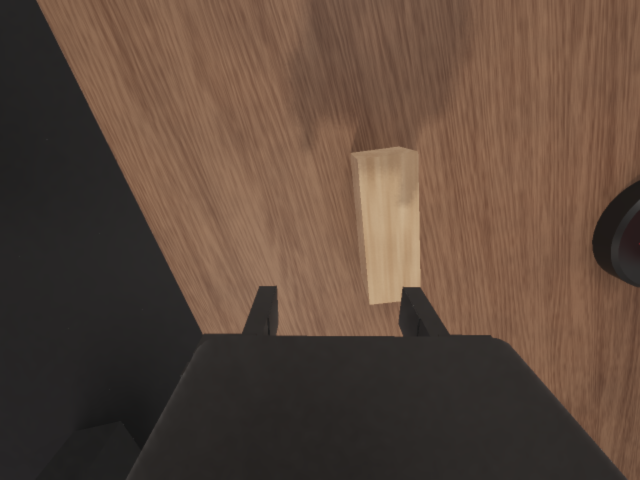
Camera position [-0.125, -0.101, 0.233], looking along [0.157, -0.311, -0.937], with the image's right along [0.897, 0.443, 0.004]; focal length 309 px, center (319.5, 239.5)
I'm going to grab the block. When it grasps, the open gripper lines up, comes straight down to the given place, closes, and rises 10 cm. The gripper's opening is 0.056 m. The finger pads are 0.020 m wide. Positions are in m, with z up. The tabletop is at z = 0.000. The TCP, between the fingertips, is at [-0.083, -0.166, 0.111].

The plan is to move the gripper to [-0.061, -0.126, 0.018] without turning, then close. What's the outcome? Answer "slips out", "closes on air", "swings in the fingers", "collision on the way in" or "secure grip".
secure grip

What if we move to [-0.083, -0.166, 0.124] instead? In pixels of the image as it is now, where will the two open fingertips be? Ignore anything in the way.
[274, 320] and [407, 321]

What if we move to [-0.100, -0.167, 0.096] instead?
[249, 274] and [361, 274]

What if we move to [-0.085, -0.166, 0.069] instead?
[282, 263] and [378, 264]

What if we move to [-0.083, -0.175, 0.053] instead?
[283, 265] and [370, 266]

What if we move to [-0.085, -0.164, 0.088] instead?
[281, 275] and [388, 276]

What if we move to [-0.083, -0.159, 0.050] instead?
[294, 243] and [382, 244]

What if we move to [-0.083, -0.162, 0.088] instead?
[286, 274] and [393, 275]
